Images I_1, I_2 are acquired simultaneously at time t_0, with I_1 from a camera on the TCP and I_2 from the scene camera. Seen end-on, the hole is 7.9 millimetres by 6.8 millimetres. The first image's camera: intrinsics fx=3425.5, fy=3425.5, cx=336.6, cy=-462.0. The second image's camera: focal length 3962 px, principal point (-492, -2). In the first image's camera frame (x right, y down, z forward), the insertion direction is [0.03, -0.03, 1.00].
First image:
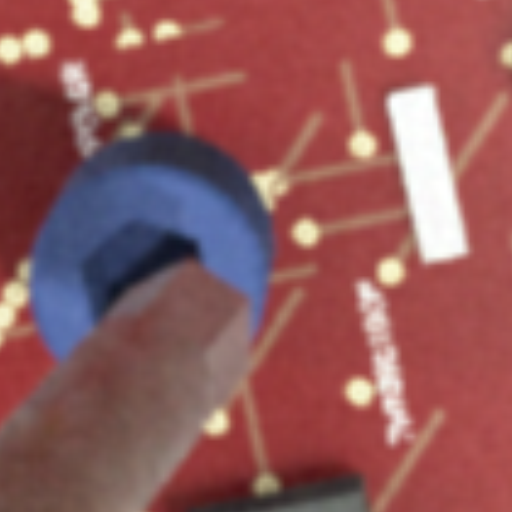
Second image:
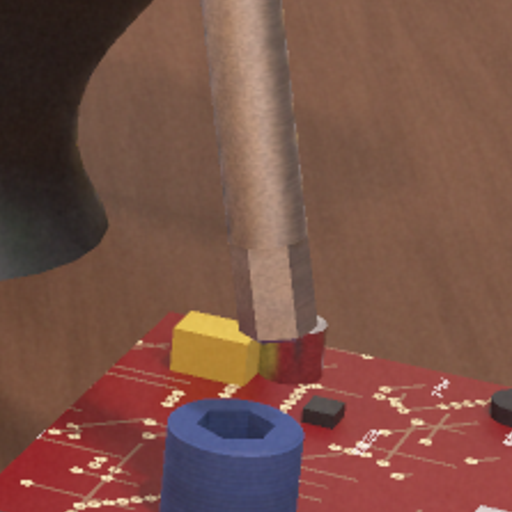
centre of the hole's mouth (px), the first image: (146, 285)
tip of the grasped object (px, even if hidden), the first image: (192, 325)
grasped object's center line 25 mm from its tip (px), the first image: (50, 494)
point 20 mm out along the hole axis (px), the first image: (110, 383)
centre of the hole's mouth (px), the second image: (235, 424)
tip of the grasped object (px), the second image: (278, 332)
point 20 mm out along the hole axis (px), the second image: (253, 237)
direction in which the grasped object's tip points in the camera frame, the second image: [0.15, 0.96, 0.24]
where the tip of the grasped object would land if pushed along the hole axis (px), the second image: (269, 432)
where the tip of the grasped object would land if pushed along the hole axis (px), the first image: (207, 276)
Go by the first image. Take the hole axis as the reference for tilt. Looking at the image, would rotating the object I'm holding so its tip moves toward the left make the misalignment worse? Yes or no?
No
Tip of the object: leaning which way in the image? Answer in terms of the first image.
Right
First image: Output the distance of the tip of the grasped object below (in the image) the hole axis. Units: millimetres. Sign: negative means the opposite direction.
-1
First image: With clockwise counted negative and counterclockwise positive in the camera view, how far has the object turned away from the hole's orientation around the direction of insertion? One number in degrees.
-13°
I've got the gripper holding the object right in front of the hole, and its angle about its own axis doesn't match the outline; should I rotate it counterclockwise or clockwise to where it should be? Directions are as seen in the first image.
Rotate it 13° counterclockwise.
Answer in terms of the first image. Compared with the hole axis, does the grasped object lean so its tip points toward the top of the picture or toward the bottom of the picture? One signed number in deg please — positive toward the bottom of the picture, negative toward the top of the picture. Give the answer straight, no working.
-3
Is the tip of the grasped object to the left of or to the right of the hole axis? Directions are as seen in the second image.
right
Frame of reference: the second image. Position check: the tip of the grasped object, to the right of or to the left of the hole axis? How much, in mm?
right, 3 mm
